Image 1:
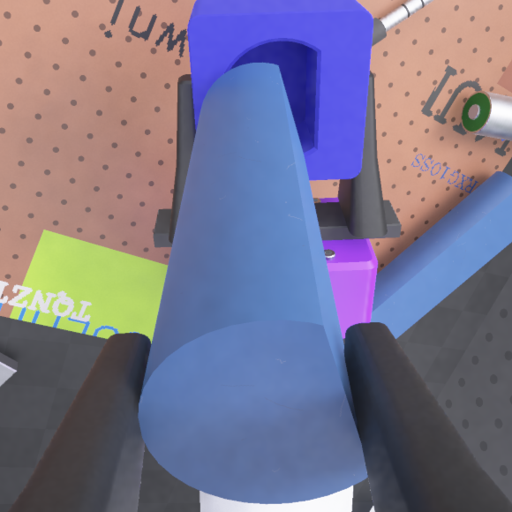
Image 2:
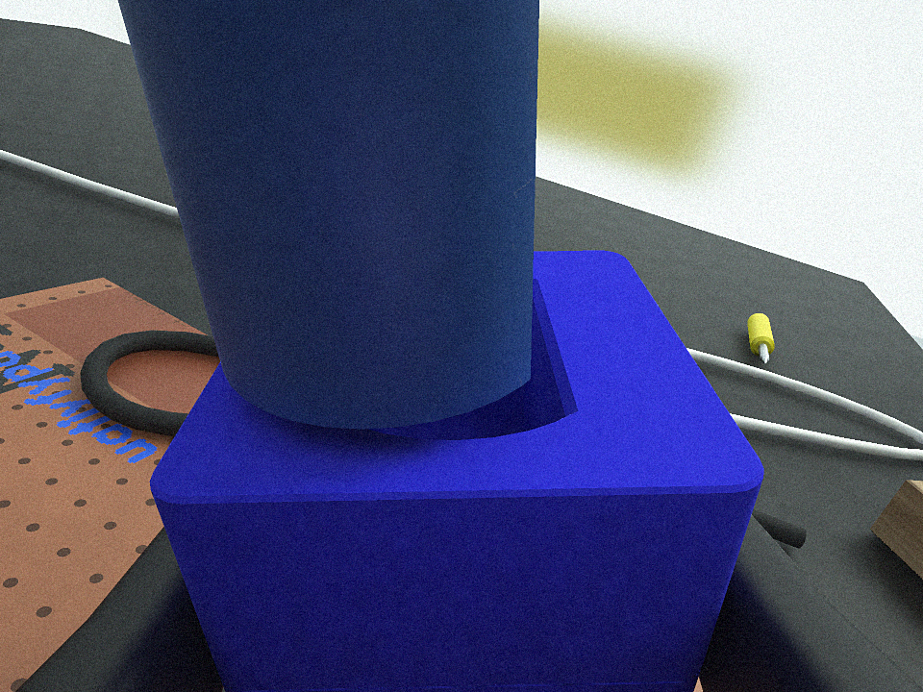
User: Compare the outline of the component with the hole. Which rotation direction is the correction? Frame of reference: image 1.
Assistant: Clockwise

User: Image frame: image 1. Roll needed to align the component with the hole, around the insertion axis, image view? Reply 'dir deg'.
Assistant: cw 16

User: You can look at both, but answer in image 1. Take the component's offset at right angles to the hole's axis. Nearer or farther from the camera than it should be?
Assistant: farther

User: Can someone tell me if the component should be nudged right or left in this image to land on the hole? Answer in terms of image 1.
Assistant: It should be nudged right.
